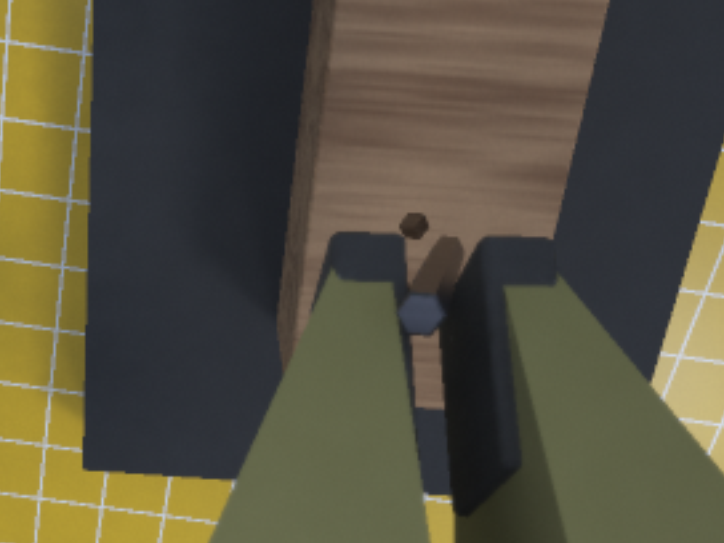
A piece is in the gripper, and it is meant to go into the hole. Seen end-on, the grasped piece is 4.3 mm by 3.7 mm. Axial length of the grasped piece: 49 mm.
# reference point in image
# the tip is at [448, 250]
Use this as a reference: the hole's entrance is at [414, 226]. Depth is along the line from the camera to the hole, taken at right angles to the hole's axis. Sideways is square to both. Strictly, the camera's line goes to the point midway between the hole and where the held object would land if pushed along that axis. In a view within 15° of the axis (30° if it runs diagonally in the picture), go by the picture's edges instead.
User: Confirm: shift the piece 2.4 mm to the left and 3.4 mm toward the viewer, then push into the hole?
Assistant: No. That move goes the wrong way. Tilt the piece's rear end 6 deg to the right and 20 deg away from the viewer, pivoting on its tip. Roll it 3 deg clockwise, as seen from its rear end. Shift the piece 2.4 mm to the left and 3.4 mm away from the viewer. Then slide it straight in.
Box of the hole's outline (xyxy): [399, 212, 429, 239]
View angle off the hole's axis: 22 deg
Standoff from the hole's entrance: 21.5 mm
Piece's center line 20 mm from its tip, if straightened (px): [485, 313]
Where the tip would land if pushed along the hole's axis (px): [418, 199]
